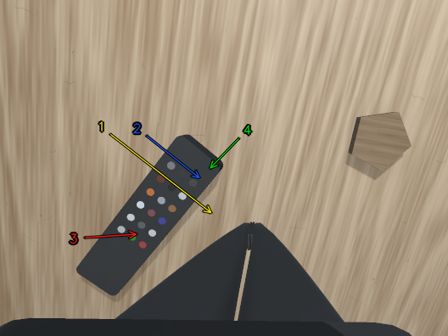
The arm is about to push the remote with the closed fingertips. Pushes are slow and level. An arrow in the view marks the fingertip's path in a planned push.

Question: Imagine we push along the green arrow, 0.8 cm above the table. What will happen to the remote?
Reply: It slides along with almost no turn.
